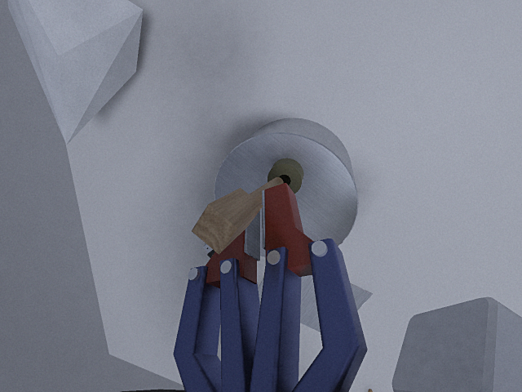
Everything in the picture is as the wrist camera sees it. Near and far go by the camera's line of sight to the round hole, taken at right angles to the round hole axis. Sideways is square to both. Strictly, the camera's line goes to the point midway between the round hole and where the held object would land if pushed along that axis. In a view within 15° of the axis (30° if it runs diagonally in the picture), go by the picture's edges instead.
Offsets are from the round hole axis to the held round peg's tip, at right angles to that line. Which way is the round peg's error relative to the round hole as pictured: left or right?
Left

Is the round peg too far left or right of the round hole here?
left

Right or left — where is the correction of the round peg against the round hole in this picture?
Right

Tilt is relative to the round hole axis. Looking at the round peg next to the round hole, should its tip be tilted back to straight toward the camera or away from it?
Its tip should be tilted back toward the camera.

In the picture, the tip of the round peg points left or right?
right

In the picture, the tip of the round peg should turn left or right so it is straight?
left
